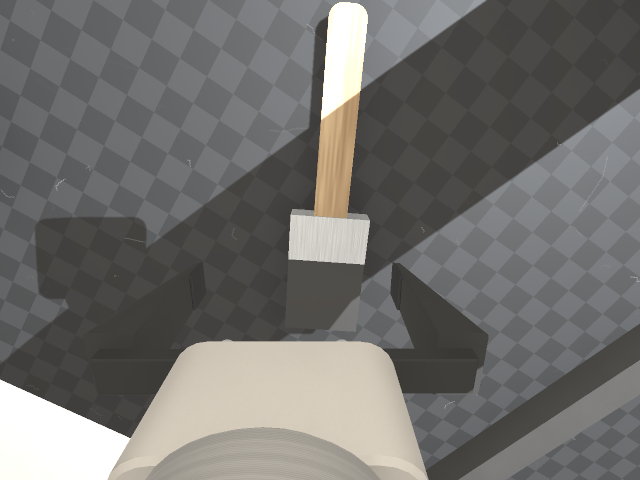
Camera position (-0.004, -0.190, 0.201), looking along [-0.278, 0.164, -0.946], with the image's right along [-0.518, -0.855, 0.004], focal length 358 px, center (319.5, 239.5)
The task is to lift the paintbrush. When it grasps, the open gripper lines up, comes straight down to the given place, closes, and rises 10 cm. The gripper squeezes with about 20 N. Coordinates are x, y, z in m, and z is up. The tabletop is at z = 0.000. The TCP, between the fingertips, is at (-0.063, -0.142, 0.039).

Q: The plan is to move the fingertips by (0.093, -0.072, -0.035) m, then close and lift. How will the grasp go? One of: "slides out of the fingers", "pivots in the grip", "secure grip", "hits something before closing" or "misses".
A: secure grip

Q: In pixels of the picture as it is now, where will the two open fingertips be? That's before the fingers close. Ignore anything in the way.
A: (229, 25) and (421, 26)

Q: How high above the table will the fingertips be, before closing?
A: 0.005 m

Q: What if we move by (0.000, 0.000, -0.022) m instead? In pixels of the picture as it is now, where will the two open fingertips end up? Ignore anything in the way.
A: (216, 260) and (383, 260)

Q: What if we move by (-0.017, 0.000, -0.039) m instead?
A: (240, 273) and (391, 273)

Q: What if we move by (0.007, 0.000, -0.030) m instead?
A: (213, 245) and (375, 245)
